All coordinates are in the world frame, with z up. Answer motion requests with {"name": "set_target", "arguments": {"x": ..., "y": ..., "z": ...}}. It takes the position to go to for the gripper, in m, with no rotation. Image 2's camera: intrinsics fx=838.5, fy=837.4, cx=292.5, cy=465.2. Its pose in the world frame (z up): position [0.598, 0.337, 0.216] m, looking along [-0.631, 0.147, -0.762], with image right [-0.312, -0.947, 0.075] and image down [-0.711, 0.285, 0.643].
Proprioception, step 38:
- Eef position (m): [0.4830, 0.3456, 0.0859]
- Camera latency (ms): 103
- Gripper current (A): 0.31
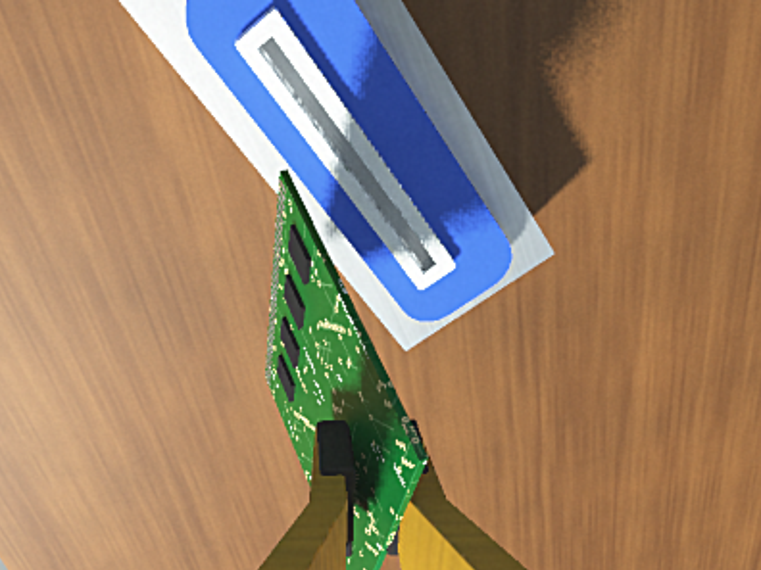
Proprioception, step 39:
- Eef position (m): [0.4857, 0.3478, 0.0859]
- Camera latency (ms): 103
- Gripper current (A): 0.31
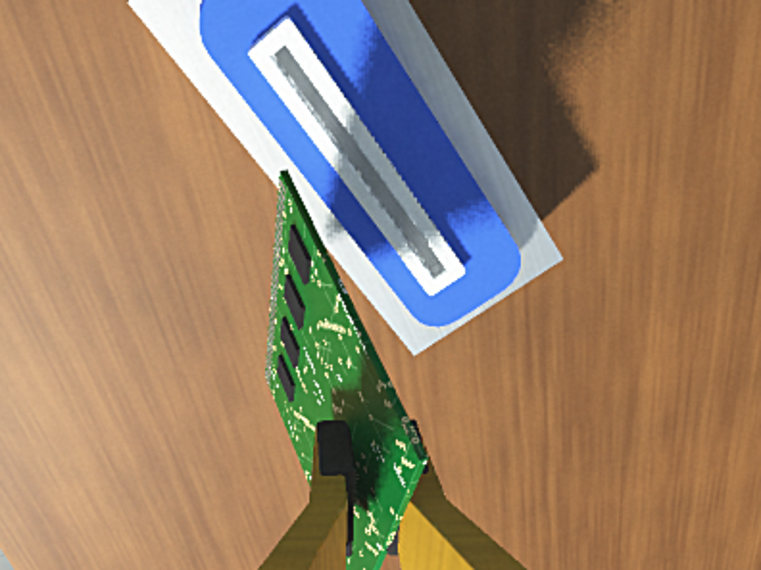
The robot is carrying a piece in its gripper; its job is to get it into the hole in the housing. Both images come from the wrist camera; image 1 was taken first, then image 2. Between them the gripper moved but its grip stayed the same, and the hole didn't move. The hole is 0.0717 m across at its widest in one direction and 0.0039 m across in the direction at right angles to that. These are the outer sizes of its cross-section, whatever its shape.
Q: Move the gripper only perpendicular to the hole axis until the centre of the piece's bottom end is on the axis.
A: {"name": "set_target", "arguments": {"x": 0.4914, "y": 0.3194, "z": 0.0859}}

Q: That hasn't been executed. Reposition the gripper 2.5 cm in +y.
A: {"name": "set_target", "arguments": {"x": 0.4857, "y": 0.3728, "z": 0.0859}}

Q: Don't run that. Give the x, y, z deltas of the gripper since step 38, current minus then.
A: [0.0027, 0.0022, 0.0000]
